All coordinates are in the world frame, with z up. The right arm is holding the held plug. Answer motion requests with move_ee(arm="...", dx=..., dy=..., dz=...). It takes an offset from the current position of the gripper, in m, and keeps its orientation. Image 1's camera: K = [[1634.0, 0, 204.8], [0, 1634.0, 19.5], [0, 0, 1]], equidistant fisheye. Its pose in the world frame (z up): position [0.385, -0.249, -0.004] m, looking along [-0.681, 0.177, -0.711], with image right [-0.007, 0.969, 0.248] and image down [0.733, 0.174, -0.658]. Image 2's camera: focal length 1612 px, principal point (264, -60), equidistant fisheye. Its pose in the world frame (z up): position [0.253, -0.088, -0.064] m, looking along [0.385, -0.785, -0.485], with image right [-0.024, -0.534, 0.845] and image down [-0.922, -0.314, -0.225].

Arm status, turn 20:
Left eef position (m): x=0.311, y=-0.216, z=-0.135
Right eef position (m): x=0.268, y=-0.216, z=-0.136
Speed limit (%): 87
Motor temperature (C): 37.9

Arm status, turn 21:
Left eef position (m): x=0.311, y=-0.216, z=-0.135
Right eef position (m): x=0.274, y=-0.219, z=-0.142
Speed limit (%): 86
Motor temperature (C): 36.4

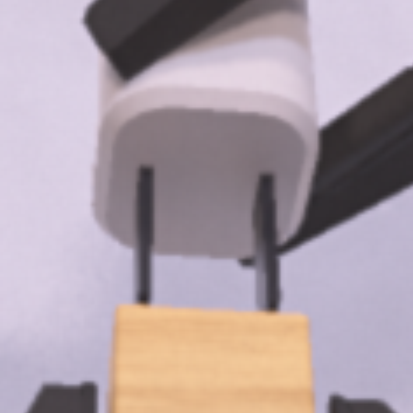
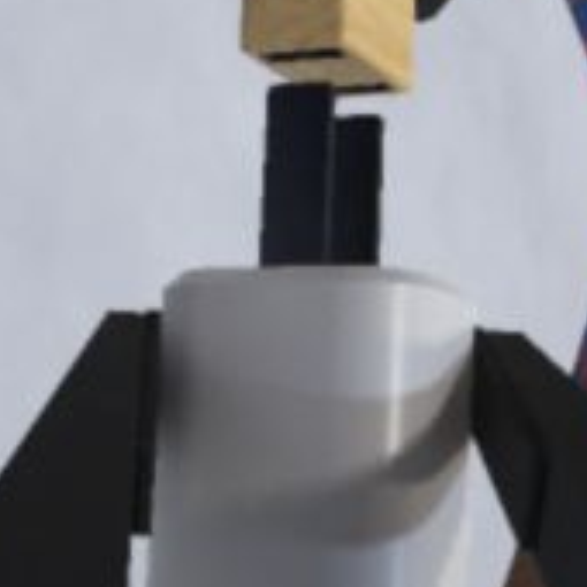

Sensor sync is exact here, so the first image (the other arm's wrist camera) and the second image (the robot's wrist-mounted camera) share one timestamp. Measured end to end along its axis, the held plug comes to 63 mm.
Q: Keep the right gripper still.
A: move_ee(arm="right", dx=0.000, dy=0.000, dz=0.000)
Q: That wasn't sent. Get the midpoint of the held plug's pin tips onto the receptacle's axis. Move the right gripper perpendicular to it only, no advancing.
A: move_ee(arm="right", dx=0.000, dy=0.000, dz=0.000)
